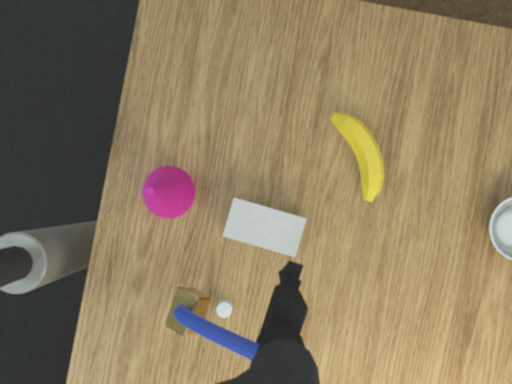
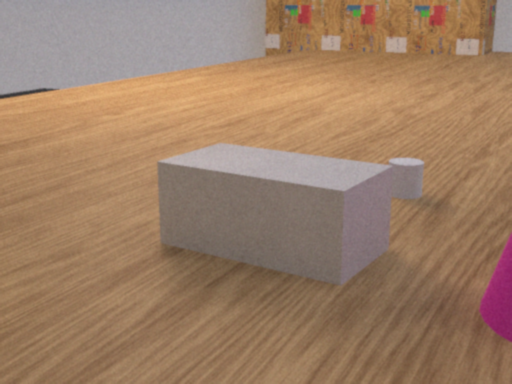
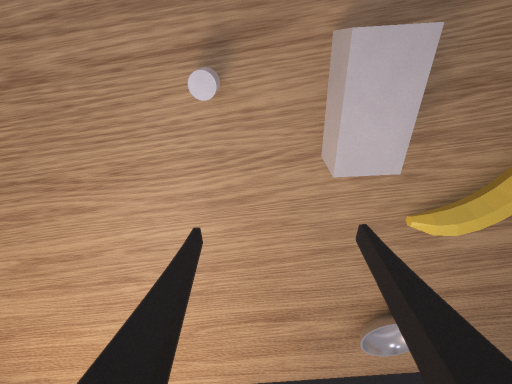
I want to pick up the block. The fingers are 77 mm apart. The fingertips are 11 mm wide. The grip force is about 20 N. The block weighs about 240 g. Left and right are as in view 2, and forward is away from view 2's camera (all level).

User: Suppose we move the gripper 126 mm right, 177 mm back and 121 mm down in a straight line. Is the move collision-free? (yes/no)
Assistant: no
